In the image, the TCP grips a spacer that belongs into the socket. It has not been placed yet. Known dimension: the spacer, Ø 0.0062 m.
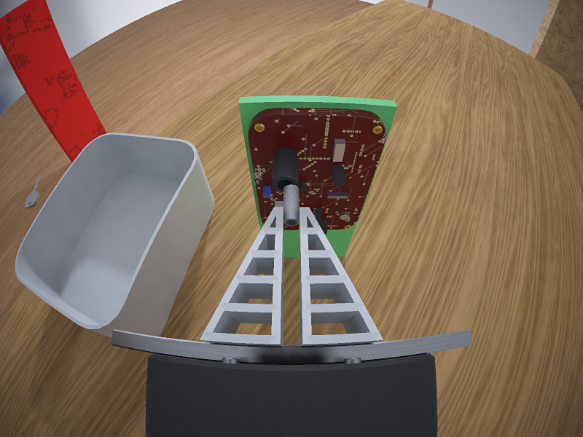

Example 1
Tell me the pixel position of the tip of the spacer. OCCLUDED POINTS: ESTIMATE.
x=291, y=189
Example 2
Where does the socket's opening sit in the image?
x=285, y=184
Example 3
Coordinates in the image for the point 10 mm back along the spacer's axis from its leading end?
x=291, y=210
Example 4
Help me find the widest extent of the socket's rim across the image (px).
16 px
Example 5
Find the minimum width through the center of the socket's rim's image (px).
10 px
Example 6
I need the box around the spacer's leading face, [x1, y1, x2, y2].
[283, 184, 298, 193]
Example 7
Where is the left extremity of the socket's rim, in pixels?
x=277, y=184
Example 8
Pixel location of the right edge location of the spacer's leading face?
x=298, y=189
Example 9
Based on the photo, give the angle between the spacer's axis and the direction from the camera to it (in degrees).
55.9 degrees
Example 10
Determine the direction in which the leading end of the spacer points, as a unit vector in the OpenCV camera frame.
[-0.01, -0.88, 0.47]
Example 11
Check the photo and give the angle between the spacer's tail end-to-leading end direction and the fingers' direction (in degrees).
0.8 degrees
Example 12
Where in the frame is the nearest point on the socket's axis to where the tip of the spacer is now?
x=285, y=188
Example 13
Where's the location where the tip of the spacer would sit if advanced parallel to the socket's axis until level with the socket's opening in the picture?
x=291, y=185
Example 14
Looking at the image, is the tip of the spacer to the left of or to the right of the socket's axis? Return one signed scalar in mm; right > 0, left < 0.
2.4
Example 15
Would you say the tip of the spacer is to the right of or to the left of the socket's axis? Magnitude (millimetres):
right, 2.4 mm
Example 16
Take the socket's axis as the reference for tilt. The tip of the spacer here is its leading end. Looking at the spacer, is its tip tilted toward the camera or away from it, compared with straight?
toward
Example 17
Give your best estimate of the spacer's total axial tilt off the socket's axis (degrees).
4.0 degrees
